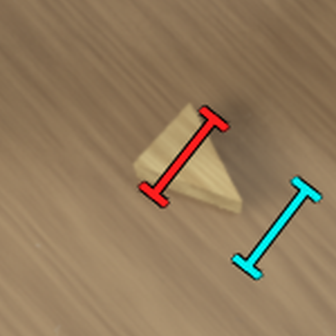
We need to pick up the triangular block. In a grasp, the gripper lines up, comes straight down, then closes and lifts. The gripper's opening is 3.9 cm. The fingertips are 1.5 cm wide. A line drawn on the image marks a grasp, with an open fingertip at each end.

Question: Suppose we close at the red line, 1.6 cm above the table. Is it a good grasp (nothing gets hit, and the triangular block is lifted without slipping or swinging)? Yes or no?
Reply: Yes
